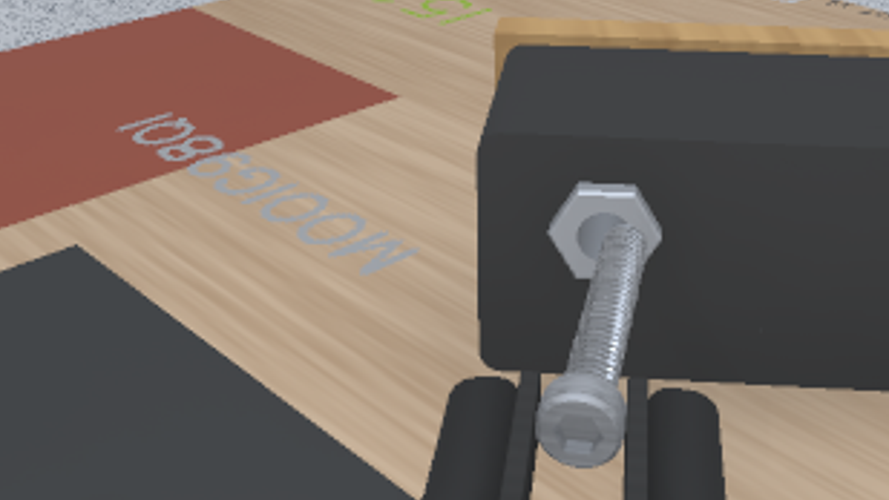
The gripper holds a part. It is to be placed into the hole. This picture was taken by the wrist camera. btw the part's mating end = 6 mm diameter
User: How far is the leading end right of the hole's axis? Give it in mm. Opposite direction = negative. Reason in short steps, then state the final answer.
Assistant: Leading end at (625, 243), hole at (604, 237)
Gap along the axis ≈ 0.4 mm
Pushed straight in, it lands at (625, 241)
Its miss has a component of 20.9 px right
Scale that way ≈ 7.56 px/mm
Offset = 20.9 / 7.56 = 2.8 mm
So: 2.8
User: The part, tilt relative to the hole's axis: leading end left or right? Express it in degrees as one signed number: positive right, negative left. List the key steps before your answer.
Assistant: Leading end at (625, 243)
30 mm back along its center line: (593, 372)
If it were straight, that would be at (620, 374)
The difference has a component of 27.4 px left
At about 9.11 px/mm, that's 27.4 / 9.11 = 3.0 mm
Its tail end leans asin(3.0 / 30) = 6° that way, so its leading end points right
So: 6
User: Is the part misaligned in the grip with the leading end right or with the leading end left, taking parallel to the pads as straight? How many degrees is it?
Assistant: 6° right
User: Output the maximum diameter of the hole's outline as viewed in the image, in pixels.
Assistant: 56
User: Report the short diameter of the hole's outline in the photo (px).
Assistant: 49
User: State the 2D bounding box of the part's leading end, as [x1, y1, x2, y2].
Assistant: [604, 223, 647, 262]
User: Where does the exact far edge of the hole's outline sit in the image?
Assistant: (603, 262)
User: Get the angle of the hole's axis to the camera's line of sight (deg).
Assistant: 28
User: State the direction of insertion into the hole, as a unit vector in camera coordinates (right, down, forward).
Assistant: [0.07, -0.37, 0.93]
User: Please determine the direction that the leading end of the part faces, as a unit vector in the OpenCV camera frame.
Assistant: [0.17, -0.36, 0.92]
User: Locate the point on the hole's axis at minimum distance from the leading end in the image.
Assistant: (604, 239)
